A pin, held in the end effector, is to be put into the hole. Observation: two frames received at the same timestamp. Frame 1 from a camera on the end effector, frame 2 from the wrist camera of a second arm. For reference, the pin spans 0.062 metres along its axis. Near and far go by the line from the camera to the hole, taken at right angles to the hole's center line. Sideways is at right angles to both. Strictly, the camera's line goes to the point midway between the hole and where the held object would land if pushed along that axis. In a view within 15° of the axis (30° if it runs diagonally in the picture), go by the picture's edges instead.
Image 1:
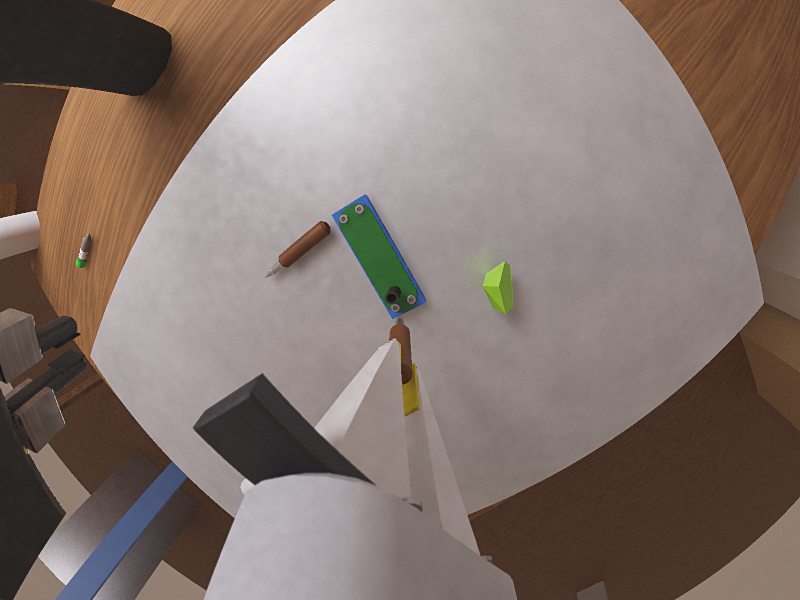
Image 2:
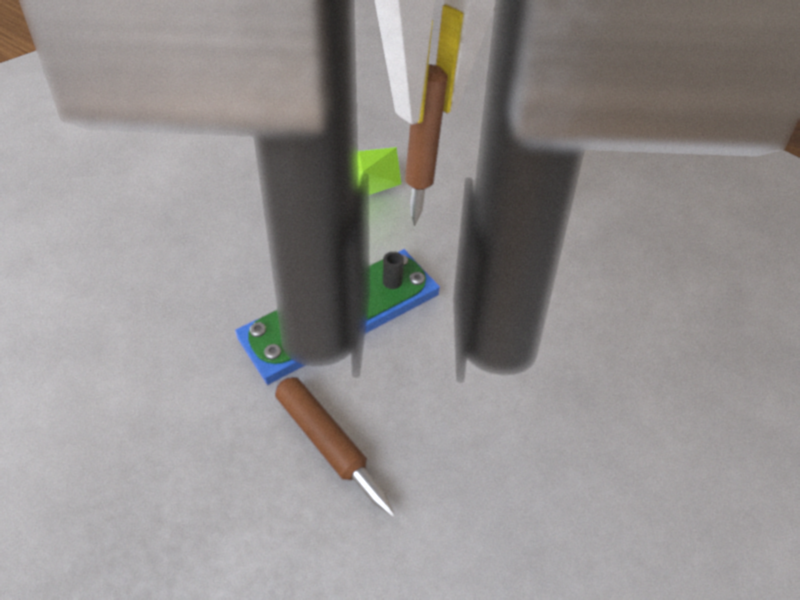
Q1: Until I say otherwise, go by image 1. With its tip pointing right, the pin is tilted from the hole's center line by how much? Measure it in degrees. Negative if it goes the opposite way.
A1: -8
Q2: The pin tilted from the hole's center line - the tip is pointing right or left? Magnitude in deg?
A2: 8° left
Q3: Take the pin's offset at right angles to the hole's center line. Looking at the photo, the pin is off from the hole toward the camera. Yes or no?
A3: No
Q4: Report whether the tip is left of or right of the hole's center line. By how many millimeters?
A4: 9.2 mm right
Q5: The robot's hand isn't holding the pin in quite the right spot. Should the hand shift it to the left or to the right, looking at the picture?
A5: It should shift it to the left.
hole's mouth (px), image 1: (391, 298)
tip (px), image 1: (399, 318)
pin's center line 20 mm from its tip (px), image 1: (399, 333)
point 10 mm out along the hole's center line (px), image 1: (389, 303)
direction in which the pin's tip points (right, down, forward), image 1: [0.00, -0.34, 0.94]
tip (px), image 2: (414, 225)
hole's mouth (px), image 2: (393, 258)
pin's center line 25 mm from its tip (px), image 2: (420, 169)
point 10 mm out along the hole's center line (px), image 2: (394, 241)
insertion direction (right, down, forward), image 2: [-0.04, 0.62, 0.78]
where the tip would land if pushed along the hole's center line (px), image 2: (412, 246)
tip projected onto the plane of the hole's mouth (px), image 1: (402, 311)
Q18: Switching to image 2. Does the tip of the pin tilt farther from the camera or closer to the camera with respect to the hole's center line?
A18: closer
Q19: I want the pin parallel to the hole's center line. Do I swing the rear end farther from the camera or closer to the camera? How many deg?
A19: 8° closer
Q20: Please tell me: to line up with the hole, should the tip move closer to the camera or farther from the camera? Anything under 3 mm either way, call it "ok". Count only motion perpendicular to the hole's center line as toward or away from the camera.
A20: closer
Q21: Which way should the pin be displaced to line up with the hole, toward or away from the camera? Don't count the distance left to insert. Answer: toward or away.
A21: toward
